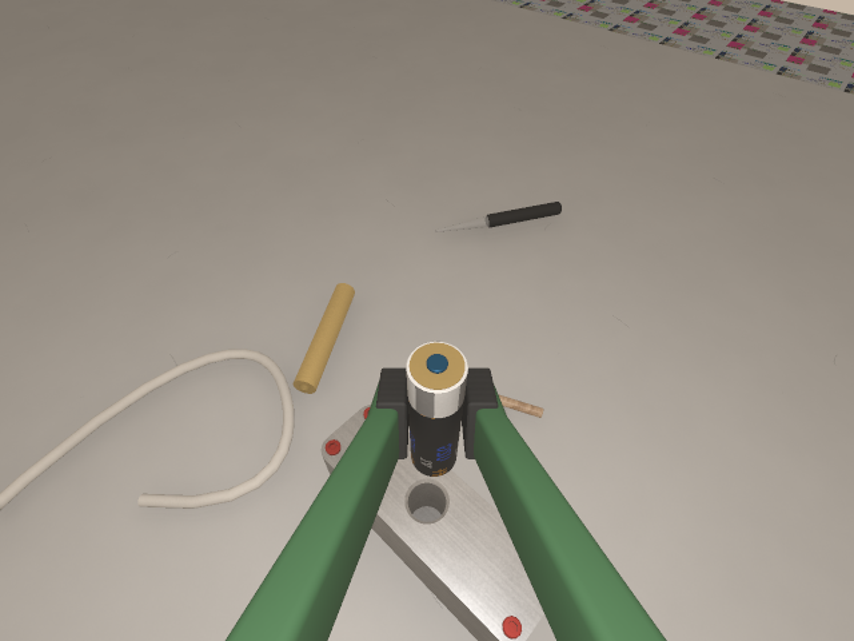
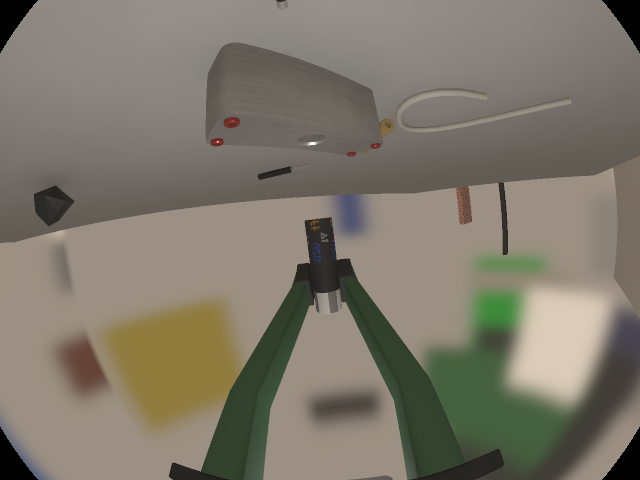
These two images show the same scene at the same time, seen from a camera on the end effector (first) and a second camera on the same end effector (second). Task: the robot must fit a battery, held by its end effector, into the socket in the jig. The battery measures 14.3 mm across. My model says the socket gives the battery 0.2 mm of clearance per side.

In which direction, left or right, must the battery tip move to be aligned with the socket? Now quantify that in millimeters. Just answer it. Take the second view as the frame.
Right, 2 mm

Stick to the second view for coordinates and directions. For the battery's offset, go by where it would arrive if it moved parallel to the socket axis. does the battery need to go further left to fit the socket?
no

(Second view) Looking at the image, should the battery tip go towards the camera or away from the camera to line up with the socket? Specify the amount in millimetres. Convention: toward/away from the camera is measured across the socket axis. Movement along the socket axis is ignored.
0 mm
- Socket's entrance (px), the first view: [427, 500]
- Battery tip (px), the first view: [433, 454]
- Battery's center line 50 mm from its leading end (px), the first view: [437, 365]
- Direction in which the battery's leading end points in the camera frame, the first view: [0.00, 0.63, 0.78]
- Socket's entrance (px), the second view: [311, 140]
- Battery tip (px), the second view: [318, 218]
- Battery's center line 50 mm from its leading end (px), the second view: [329, 309]
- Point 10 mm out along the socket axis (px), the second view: [314, 157]
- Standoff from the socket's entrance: 42 mm
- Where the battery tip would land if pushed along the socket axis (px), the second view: [308, 140]
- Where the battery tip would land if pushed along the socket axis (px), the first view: [432, 500]
